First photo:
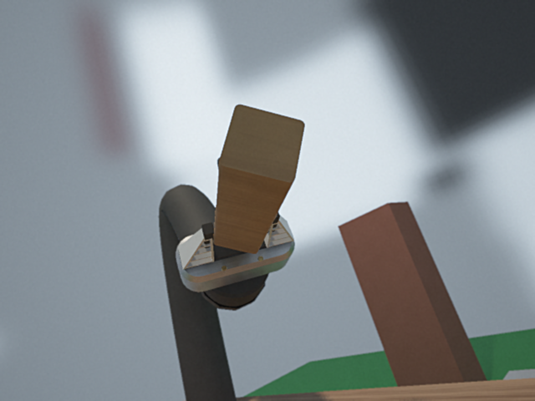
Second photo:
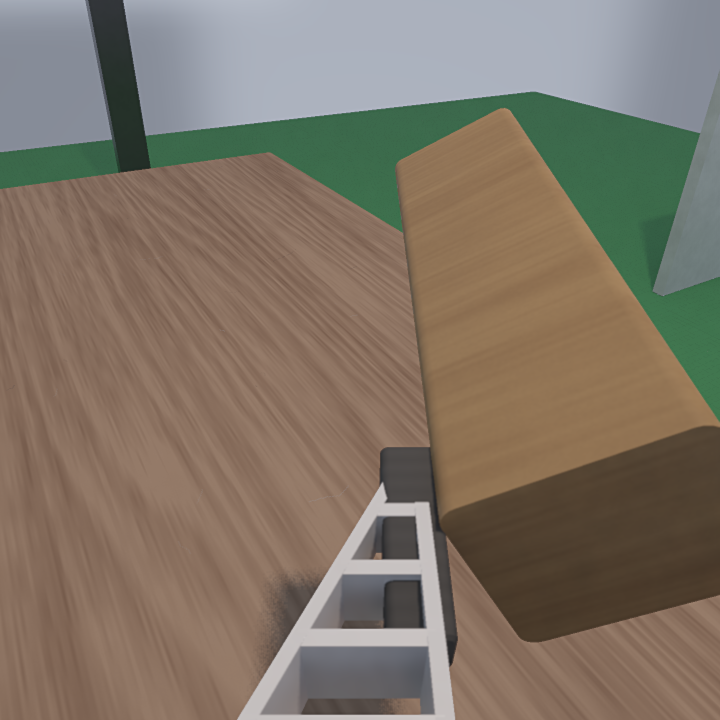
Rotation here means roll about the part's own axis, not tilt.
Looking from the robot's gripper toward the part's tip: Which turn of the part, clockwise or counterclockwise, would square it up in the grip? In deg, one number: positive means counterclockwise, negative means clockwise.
-28

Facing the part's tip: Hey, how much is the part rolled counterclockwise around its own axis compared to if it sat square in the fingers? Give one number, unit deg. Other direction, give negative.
-28

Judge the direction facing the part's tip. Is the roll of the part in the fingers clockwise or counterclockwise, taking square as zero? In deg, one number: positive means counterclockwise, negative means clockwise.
-28

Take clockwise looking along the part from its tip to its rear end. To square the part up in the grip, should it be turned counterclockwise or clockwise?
counterclockwise
